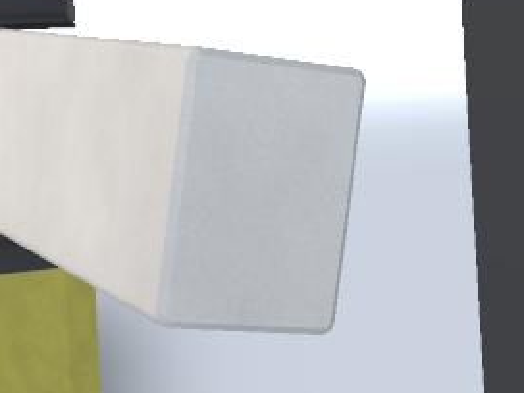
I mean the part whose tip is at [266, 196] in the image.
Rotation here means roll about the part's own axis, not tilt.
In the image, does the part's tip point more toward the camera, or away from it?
Toward
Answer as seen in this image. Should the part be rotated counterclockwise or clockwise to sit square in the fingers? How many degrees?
Counterclockwise, 7°
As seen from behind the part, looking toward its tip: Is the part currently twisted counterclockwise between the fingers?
Yes
